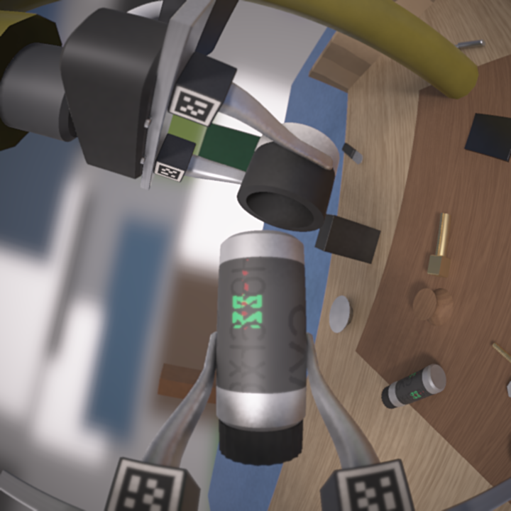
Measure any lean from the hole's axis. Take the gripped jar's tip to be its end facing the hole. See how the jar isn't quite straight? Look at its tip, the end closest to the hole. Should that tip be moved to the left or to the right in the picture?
Right
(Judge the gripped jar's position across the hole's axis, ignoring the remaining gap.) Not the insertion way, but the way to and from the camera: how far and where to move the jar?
18.8 mm farther from the camera
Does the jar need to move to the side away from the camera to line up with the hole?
Yes
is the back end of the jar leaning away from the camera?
no
